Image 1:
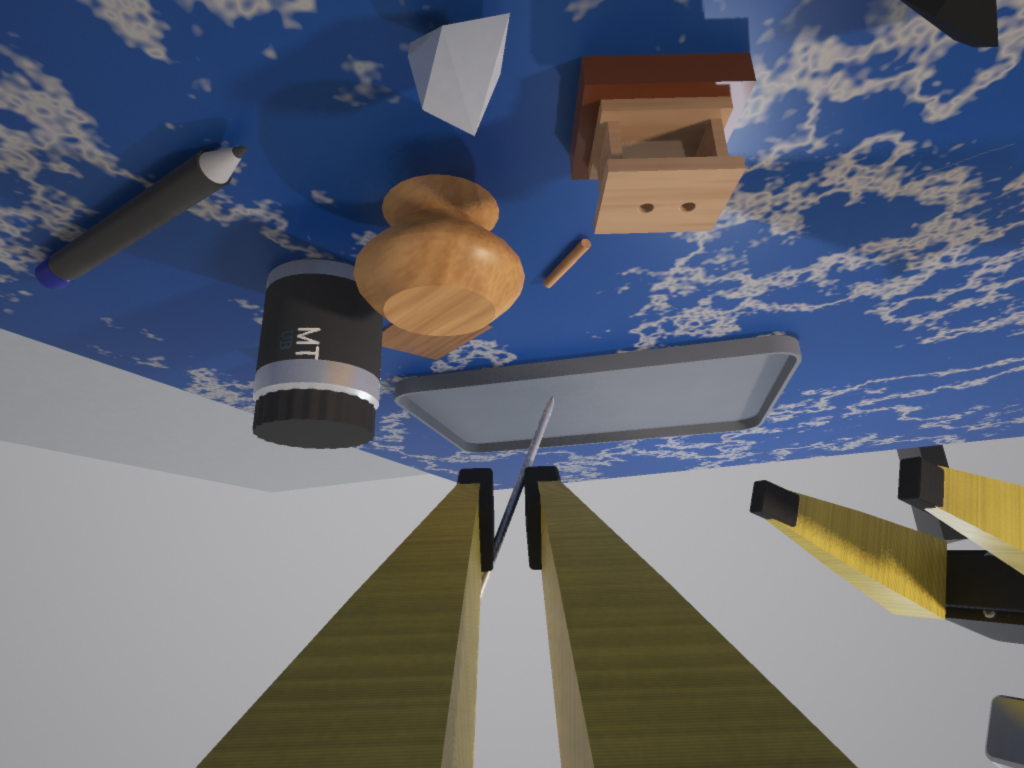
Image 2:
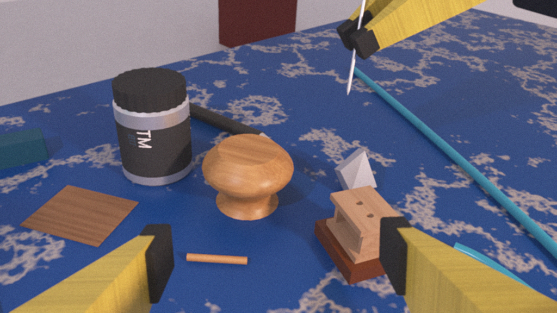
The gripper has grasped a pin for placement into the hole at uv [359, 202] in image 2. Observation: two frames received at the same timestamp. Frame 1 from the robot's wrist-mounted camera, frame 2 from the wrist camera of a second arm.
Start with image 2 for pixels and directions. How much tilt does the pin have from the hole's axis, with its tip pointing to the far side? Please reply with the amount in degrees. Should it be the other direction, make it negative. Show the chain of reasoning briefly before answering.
If it were straight, the pin would be seen about 66° from end-on
It's seen about 93° from end-on
Its back end leans 93 - 66 = 27° to the far side, so its tip points to the near side
Answer: -27
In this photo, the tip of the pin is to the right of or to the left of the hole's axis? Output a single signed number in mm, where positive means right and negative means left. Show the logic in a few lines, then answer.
Tip at [347, 95], hole at [359, 202]
Gap along the axis ≈ 54.0 mm
Pushed straight in, it lands at [335, 175]
Its miss has a component of 27.7 px left
Scale that way ≈ 1.71 px/mm
Offset = 27.7 / 1.71 = 16.2 mm
Answer: -16.2
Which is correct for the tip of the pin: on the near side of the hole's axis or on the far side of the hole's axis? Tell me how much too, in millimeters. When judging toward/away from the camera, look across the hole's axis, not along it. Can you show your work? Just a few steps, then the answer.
Image 2: tip at [347, 95], hole at [359, 202]
Image 1: tip at [553, 395], hole at [646, 208]
Let g be the gap along the axis, d the offset away from image 2's camera, and s the offset to the right in image 2
s ≈ -16.2 mm
In image 2 it looks 57.0 mm out along the axis: 0.8 g + 0.6 d + 0.02 s = 57.0
In image 1 it looks 39.5 mm out along the axis: 0.82 g - 0.45 d - 0.36 s = 39.5
Solving: g = 54.0 mm, d = 23.6 mm
Answer: 23.6 mm to the far side
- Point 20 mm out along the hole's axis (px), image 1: [654, 271]
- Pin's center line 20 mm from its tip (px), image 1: [527, 464]
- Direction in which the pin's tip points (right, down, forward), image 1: [0.33, -0.76, 0.55]
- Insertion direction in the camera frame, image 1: [-0.03, -0.94, 0.34]
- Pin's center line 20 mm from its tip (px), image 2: [353, 58]
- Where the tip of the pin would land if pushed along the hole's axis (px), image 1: [542, 210]
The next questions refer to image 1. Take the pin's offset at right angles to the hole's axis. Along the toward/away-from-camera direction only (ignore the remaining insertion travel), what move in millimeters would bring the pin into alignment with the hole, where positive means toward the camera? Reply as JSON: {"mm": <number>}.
{"mm": -5.5}
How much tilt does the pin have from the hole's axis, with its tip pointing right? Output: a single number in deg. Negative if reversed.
18
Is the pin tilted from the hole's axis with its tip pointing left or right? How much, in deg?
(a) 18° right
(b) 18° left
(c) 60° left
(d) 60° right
a
